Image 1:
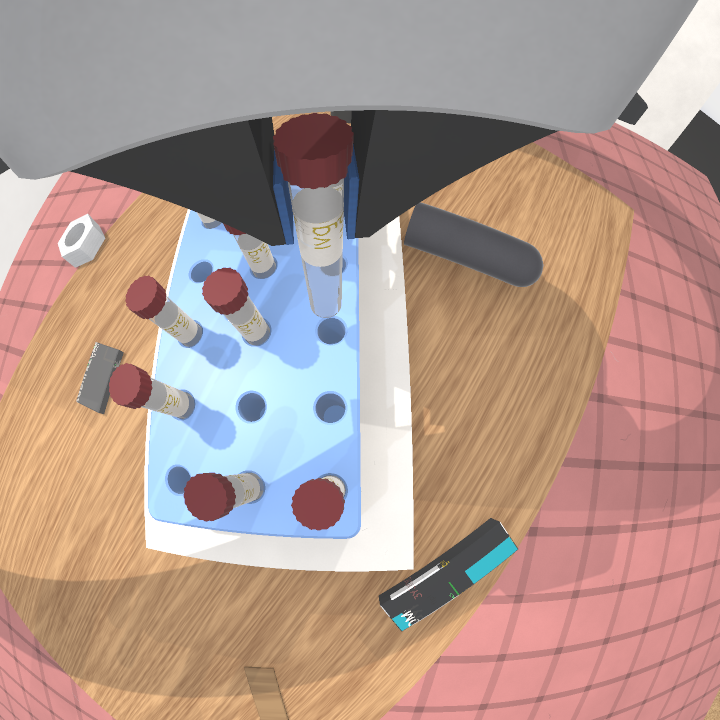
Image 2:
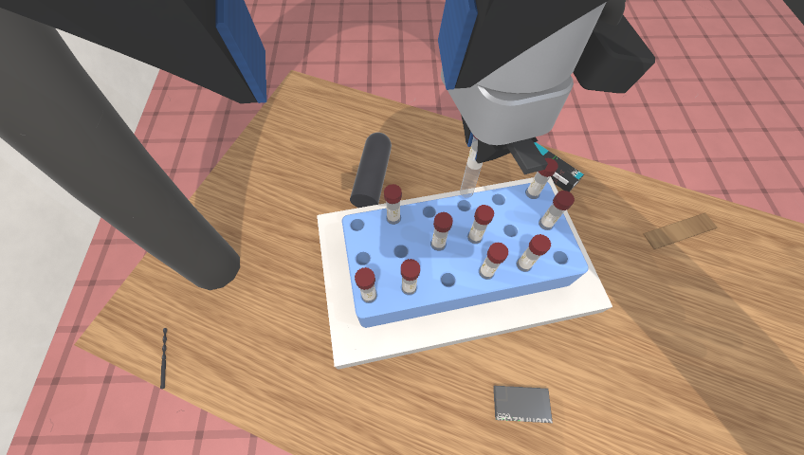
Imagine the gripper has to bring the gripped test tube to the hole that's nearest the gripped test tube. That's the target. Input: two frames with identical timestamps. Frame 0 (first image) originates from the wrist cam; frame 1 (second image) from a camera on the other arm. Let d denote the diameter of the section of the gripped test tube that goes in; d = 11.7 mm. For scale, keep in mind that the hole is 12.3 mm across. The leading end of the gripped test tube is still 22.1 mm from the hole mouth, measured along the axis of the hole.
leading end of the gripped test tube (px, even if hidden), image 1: [326, 304]
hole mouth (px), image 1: [331, 330]
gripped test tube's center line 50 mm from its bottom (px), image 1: [319, 223]
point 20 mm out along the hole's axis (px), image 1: [327, 311]
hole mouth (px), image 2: [464, 205]
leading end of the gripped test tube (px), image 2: [466, 192]
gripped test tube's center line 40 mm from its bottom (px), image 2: [474, 162]
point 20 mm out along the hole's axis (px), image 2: [468, 193]
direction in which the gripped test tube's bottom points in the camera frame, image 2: [-0.02, 0.51, 0.86]
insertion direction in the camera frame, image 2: [0.00, 0.46, 0.89]
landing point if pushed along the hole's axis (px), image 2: [462, 205]
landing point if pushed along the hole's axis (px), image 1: [330, 326]
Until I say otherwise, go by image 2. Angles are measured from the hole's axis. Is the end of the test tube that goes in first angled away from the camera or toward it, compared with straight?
toward
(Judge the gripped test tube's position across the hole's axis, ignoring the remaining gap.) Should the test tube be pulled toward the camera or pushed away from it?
pushed
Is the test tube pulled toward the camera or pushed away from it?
pulled
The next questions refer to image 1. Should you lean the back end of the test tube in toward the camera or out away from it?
away
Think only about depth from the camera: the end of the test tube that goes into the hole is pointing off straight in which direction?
Away from the camera
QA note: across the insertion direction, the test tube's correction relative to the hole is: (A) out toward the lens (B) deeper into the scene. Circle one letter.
A
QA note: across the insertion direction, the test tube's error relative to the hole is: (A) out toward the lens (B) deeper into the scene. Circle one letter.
B
